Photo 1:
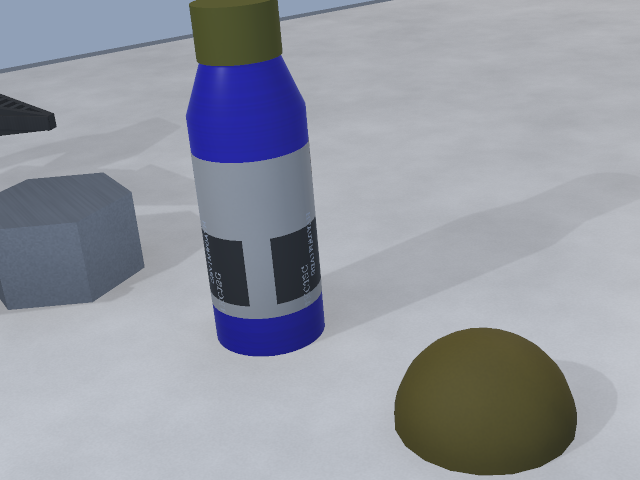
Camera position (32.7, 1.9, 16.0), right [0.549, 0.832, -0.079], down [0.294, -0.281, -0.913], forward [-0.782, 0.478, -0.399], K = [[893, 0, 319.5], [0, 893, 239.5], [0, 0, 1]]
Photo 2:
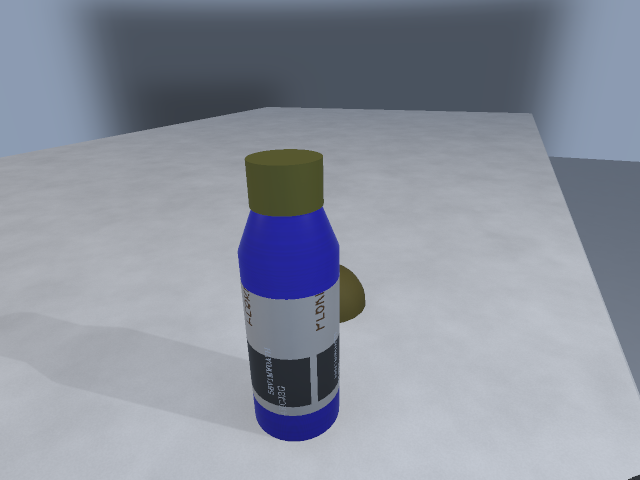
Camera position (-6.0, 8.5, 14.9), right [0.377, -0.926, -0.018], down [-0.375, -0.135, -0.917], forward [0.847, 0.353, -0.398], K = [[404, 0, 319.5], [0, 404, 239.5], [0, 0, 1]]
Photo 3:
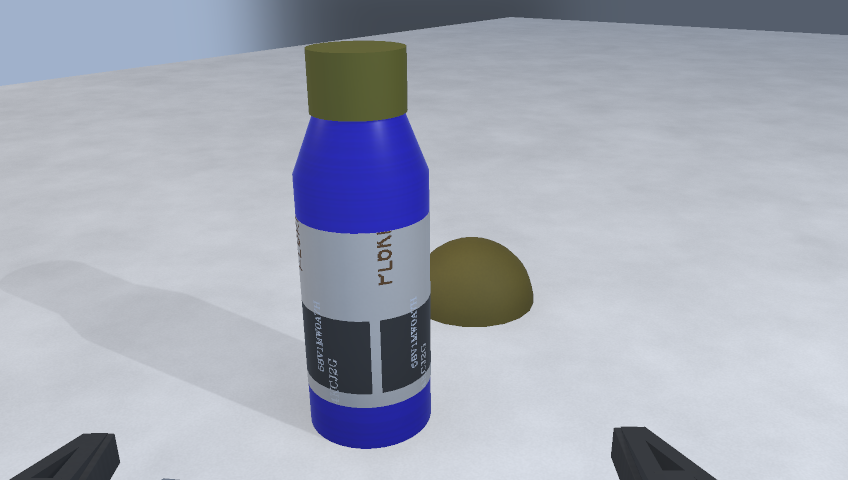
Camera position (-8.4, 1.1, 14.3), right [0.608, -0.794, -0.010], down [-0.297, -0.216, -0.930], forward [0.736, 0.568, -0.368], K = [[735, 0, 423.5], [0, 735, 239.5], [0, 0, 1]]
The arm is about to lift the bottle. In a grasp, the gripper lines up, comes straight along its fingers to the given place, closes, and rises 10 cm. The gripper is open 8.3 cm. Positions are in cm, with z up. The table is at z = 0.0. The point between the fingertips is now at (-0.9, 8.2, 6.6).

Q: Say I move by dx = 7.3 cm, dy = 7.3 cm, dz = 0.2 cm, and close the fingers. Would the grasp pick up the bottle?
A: Yes.

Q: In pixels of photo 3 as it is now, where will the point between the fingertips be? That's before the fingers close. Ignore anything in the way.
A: (344, 222)

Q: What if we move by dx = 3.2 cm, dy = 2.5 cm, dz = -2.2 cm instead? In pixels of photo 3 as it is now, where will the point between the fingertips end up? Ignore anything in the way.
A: (381, 414)

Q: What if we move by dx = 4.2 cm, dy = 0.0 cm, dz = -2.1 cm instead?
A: (495, 427)

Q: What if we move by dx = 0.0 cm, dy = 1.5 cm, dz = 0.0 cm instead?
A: (303, 414)
